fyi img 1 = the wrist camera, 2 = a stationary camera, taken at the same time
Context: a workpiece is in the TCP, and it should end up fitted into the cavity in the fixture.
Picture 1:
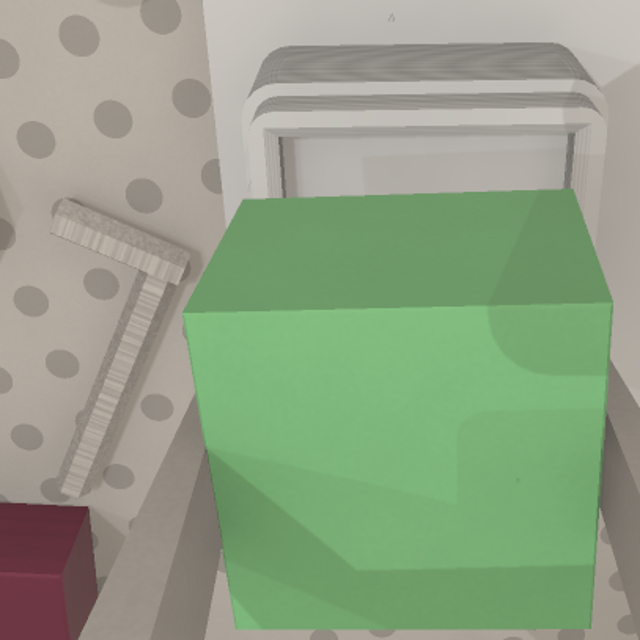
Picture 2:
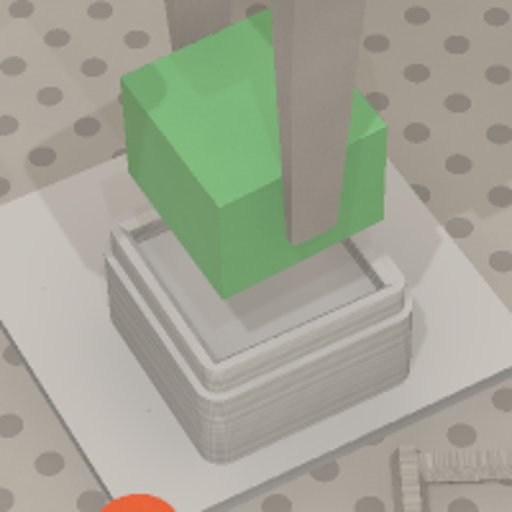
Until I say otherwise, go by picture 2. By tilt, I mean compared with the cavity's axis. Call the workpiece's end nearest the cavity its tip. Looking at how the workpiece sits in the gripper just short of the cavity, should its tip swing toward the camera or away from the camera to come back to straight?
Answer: Its tip should swing 4° toward the camera.
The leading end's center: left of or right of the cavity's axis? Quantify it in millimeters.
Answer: 0.1 mm right
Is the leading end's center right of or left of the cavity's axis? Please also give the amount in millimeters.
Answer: 0.1 mm right
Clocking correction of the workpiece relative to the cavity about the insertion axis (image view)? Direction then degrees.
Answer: CW 2 deg
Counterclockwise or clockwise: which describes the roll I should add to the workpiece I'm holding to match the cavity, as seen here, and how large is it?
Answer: Clockwise, 2°.
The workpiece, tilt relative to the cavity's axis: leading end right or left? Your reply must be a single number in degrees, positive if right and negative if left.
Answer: 0
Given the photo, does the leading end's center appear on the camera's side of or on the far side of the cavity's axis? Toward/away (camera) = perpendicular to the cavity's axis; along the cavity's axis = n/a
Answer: camera's side
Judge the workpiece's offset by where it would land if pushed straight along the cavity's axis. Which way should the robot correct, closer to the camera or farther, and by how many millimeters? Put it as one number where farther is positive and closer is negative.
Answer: +3.4 mm
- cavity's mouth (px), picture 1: (426, 275)
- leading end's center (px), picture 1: (412, 339)
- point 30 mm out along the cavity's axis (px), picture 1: (435, 366)
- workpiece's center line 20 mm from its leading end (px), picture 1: (408, 412)
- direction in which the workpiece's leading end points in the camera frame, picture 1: [0.05, -0.49, 0.87]
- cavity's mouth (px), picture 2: (256, 253)
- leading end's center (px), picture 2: (255, 196)
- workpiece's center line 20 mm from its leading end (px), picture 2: (253, 143)
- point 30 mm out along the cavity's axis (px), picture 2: (253, 171)
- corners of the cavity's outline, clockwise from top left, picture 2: (128, 226), (292, 156), (386, 280), (217, 355)
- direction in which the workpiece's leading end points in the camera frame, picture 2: [0.01, 0.58, 0.81]
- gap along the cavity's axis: 24.8 mm
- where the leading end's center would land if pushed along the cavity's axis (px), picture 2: (256, 263)
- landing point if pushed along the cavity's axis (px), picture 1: (407, 267)
